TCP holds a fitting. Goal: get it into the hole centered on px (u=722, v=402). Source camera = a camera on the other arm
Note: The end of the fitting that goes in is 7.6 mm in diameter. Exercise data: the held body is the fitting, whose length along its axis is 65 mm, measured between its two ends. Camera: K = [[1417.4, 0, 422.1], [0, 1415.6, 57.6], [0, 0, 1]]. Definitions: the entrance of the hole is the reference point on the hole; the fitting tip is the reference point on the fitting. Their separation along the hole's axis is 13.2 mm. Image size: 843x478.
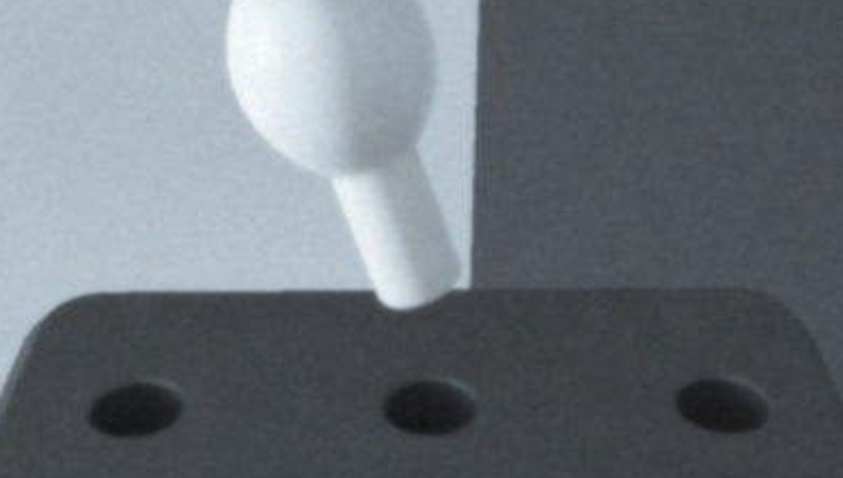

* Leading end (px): (421, 283)
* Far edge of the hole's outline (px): (719, 375)
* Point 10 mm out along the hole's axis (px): (731, 308)
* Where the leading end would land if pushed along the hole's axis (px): (422, 409)
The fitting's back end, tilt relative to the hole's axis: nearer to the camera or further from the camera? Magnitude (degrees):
1° further
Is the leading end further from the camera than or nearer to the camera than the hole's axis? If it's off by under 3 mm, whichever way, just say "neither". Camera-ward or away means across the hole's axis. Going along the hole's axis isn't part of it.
Nearer
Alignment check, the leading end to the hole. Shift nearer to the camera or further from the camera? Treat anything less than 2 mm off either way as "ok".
Further
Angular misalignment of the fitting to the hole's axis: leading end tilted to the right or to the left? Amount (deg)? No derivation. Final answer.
19° right
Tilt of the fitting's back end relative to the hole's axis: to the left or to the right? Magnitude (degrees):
19° left
